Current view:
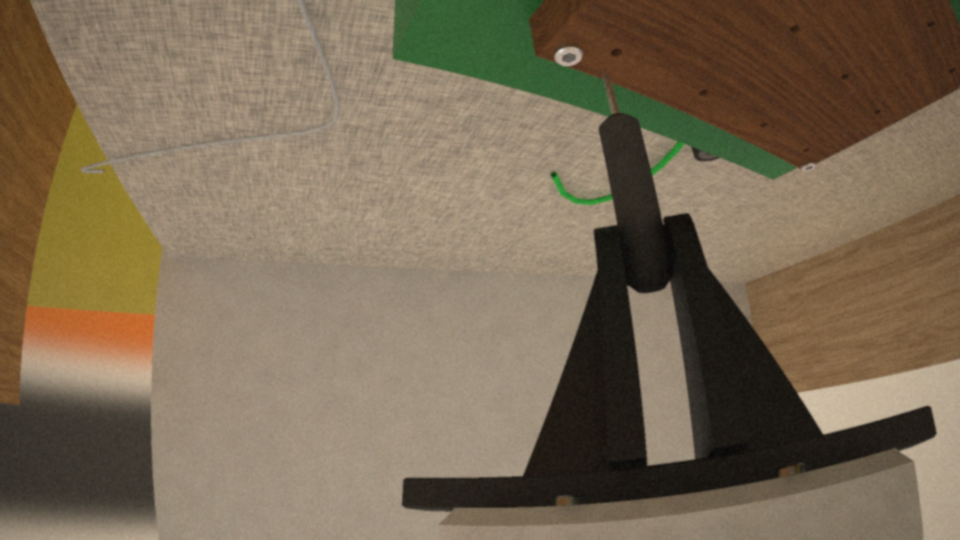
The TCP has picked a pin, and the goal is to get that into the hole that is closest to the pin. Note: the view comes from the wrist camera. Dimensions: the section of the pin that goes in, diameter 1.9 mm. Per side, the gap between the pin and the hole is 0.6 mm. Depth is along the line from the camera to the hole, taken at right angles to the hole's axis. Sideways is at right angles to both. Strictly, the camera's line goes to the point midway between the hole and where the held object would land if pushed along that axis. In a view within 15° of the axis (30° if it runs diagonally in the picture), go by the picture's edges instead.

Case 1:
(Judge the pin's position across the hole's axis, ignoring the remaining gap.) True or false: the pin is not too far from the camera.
False
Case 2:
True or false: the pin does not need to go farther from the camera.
True
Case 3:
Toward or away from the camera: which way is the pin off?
Away from the camera
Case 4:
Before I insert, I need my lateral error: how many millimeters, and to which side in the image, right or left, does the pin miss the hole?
4.2 mm, left
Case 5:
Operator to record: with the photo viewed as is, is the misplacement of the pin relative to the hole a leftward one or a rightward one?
Leftward
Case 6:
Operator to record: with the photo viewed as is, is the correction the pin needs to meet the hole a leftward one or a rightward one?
Rightward
